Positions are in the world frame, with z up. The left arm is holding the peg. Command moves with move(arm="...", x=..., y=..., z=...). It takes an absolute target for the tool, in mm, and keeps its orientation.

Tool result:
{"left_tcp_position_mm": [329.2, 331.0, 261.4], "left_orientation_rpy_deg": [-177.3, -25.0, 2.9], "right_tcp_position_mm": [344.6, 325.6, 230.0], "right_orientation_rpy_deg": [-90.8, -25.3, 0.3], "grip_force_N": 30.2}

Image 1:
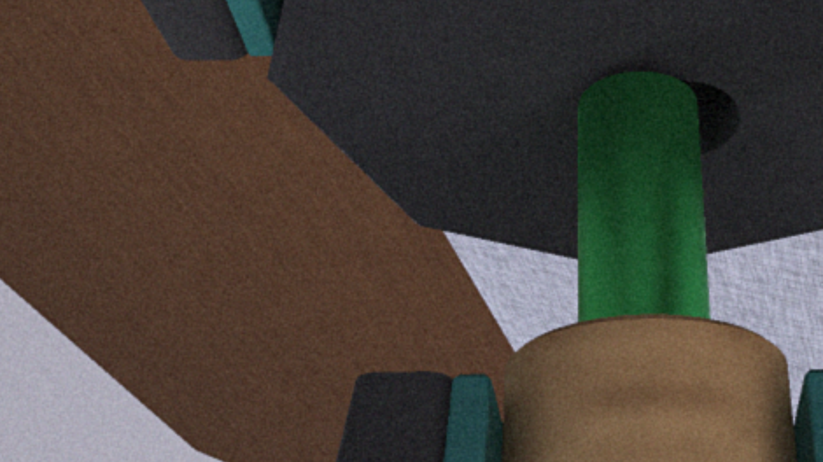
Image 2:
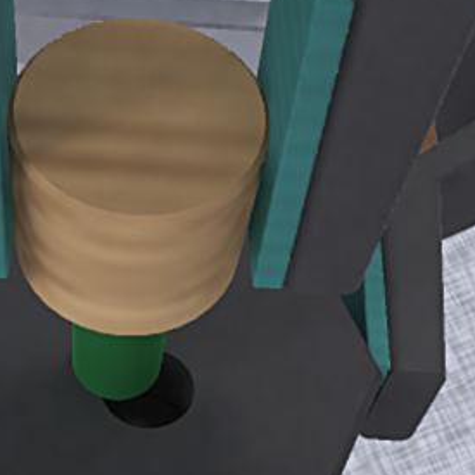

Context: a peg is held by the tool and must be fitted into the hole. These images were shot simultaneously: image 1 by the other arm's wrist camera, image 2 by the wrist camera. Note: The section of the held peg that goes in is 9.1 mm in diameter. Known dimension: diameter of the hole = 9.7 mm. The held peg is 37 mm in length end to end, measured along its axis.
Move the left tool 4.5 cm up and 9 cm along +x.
move(arm="left", x=419.2, y=331.0, z=306.4)
